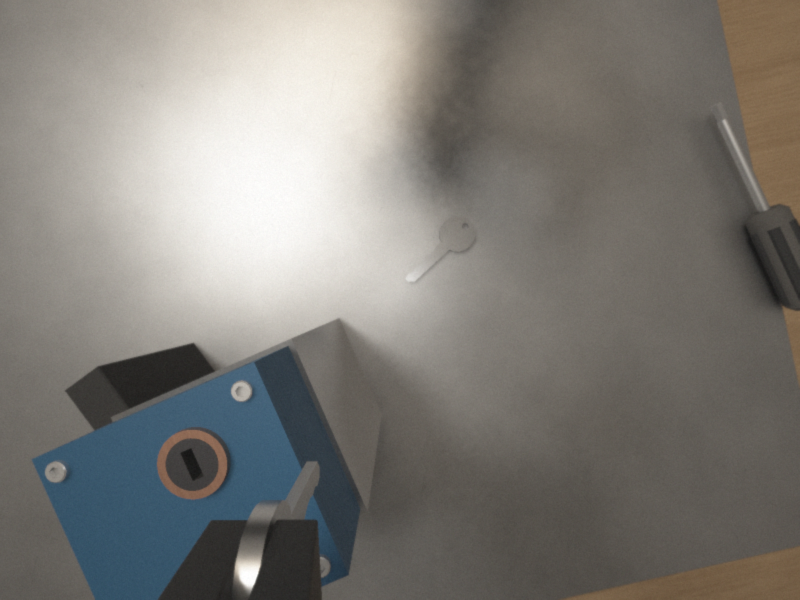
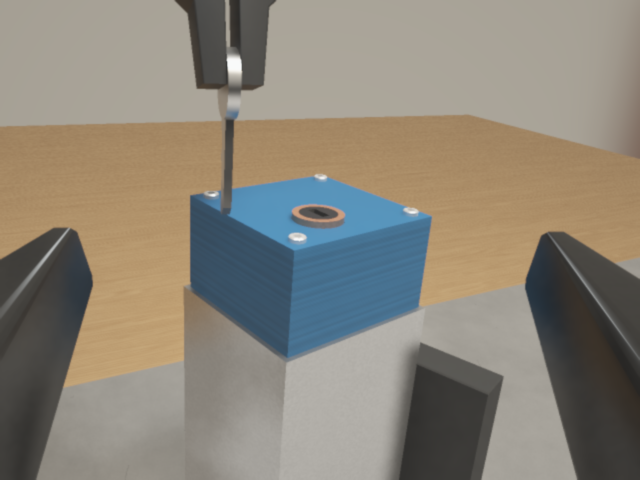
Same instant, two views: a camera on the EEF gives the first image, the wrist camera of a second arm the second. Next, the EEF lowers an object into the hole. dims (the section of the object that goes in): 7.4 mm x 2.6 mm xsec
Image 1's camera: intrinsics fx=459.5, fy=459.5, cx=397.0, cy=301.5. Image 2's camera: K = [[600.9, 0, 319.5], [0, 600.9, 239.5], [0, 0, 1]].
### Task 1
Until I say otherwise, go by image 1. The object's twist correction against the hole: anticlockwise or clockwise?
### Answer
The twist correction is anticlockwise.
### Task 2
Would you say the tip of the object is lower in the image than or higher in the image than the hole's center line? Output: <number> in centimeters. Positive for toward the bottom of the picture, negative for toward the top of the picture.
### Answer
0.17
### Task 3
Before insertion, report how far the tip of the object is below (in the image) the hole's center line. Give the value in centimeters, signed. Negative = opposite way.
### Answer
0.17
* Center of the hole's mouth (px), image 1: [192, 464]
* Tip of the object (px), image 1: [314, 471]
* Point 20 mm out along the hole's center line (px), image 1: [148, 500]
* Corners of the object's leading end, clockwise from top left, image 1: [309, 467], [319, 467], [319, 476], [309, 476]
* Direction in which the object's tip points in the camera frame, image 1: [0.01, -0.03, 1.00]
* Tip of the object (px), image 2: [225, 213]
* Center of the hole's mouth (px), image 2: [318, 212]
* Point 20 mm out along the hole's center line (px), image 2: [323, 154]
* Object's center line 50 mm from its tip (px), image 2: [229, 50]
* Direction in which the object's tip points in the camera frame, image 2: [-0.08, 0.93, 0.35]
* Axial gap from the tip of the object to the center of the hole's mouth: 0.02 cm
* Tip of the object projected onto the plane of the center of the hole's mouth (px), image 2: [225, 213]
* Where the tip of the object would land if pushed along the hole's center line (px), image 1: [314, 471]
